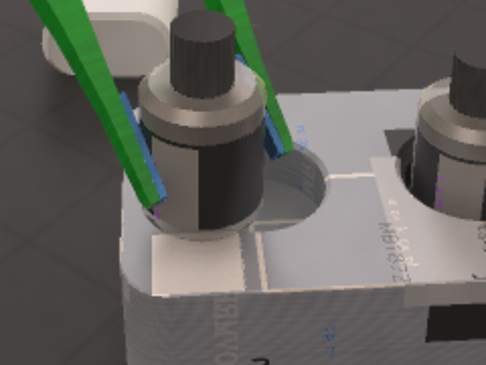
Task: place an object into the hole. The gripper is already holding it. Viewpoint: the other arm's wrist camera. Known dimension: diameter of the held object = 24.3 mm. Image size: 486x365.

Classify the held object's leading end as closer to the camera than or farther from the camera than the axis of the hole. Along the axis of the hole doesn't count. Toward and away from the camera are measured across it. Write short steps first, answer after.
Lower end at (201, 207), hole at (256, 180)
Gap along the axis ≈ 3.6 mm
Pushed straight in, it lands at (202, 221)
Its miss has a component of 41.1 px closer to the camera
Scale that way ≈ 3.21 px/mm
Offset = 41.1 / 3.21 = 12.8 mm
Answer: closer
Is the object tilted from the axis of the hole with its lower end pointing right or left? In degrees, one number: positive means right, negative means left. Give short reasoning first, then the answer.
Lower end at (201, 207)
30 mm back along its center line: (202, 80)
If it were straight, that would be at (198, 83)
The difference has a component of 3.4 px right
At about 5.3 px/mm, that's 3.4 / 5.3 = 0.6 mm
Its upper end leans asin(0.6 / 30) = 1° that way, so its lower end points left
Answer: -1
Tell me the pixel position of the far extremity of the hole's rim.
(254, 137)
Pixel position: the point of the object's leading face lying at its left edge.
(151, 207)
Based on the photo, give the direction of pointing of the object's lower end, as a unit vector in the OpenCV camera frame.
[-0.01, 0.90, 0.44]
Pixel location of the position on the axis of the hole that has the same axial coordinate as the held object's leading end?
(256, 166)
